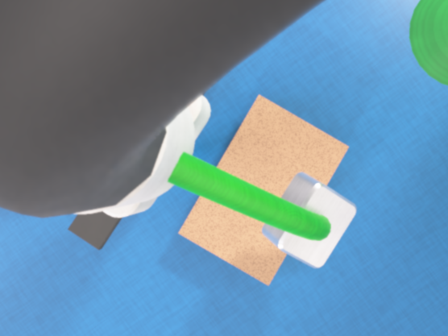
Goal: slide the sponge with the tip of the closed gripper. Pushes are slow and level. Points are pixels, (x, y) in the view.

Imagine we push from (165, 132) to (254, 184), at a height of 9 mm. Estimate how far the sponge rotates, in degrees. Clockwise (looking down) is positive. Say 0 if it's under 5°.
0

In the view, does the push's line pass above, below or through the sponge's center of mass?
Through it
